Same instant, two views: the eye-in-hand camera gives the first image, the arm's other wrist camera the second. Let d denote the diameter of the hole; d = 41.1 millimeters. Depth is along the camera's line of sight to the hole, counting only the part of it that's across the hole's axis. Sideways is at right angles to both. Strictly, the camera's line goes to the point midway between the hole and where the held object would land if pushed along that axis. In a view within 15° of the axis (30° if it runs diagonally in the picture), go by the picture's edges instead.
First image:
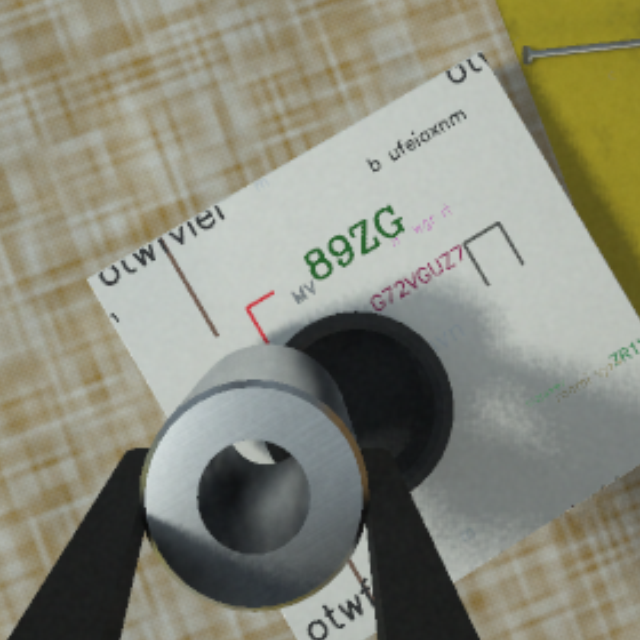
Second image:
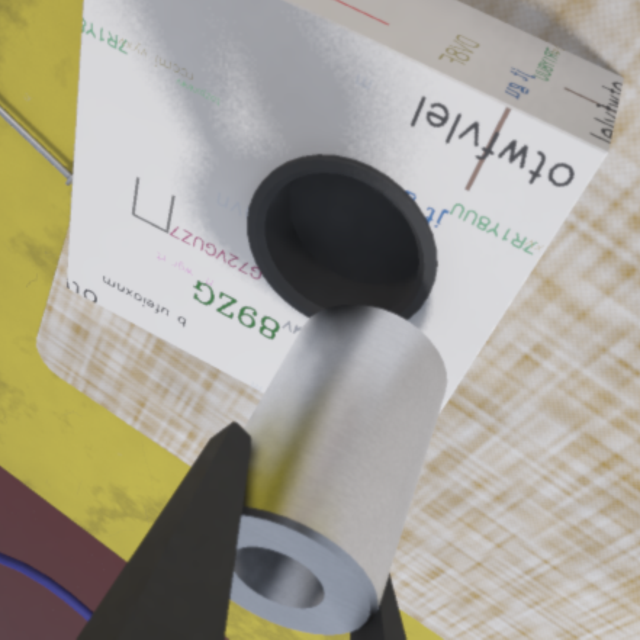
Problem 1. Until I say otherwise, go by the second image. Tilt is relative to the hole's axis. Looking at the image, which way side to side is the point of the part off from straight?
Left
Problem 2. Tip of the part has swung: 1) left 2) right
1
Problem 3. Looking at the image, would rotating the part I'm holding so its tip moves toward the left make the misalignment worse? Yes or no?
Yes
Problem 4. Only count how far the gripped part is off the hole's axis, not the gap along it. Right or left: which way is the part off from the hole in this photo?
It's off to the right.
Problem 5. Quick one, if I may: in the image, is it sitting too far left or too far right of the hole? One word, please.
right
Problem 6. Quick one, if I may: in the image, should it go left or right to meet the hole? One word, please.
left
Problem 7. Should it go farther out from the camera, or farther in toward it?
Farther in toward the camera, 10 mm.
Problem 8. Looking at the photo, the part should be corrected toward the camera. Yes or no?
Yes
